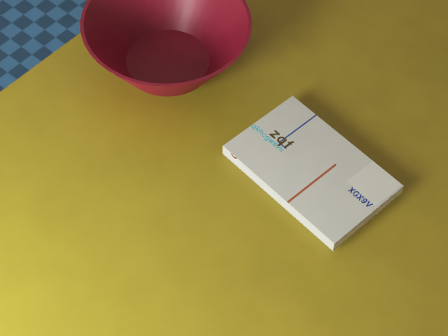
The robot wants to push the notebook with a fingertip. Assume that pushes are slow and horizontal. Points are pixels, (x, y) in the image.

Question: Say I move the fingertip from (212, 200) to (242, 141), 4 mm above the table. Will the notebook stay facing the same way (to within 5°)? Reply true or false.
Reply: false
